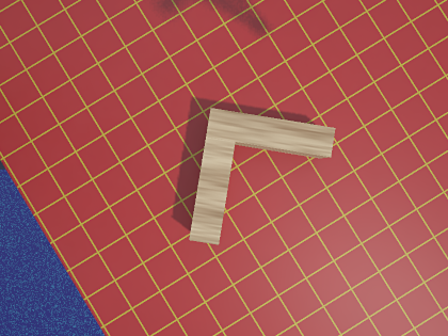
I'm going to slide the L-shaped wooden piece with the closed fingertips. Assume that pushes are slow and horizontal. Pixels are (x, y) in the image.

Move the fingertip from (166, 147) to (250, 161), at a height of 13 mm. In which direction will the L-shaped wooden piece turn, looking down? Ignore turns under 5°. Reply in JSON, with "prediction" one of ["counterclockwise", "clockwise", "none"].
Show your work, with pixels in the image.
In the image, it goes mostly right.
The center of mass is at (243, 159).
The push's line passes through the center of mass.
Pushing right, through the center of mass, slides it with almost no turn.
Answer: {"prediction": "none"}
